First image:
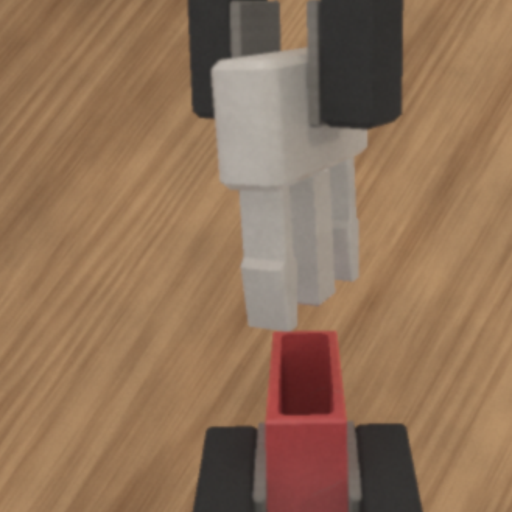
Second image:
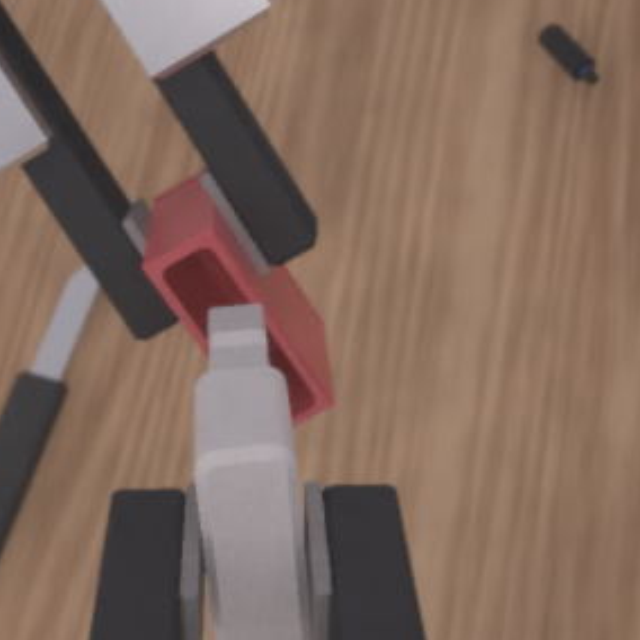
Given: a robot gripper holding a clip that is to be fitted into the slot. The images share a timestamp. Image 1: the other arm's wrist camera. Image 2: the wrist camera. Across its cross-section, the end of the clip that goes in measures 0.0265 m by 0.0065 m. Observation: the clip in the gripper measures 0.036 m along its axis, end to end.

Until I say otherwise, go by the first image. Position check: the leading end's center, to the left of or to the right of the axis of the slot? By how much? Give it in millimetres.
0.5 mm right

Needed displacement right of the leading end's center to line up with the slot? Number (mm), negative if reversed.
-0.5

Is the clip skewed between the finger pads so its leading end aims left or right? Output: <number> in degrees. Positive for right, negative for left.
2

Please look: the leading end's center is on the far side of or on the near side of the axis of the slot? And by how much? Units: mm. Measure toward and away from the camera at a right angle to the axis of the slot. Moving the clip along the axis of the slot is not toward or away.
1.5 mm to the far side

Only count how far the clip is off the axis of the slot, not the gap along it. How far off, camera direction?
1.5 mm too far from the camera.

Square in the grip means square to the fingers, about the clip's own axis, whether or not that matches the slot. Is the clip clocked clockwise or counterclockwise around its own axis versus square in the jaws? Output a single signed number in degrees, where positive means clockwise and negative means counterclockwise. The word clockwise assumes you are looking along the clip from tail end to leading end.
-4

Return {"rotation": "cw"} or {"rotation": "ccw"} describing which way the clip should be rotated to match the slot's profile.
{"rotation": "ccw"}

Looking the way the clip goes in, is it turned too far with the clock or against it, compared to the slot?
With it

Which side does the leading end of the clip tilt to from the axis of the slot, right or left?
right

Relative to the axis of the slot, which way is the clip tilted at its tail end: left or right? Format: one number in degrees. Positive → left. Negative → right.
2
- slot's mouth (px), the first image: x=305, y=369
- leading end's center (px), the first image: x=307, y=299
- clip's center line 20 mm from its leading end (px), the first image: x=300, y=164
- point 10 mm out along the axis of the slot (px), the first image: x=304, y=305
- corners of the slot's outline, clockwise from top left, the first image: x=281, y=333, x=328, y=333, x=335, y=414, x=276, y=415
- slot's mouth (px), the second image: x=240, y=339
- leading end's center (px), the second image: x=244, y=392
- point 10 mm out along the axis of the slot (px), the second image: x=241, y=380
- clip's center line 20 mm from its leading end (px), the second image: x=251, y=491
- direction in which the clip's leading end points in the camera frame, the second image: [-0.04, -0.34, 0.94]
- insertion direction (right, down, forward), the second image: [-0.01, -0.36, 0.93]
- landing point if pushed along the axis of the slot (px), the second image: x=243, y=349
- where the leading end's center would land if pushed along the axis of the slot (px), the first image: x=308, y=365
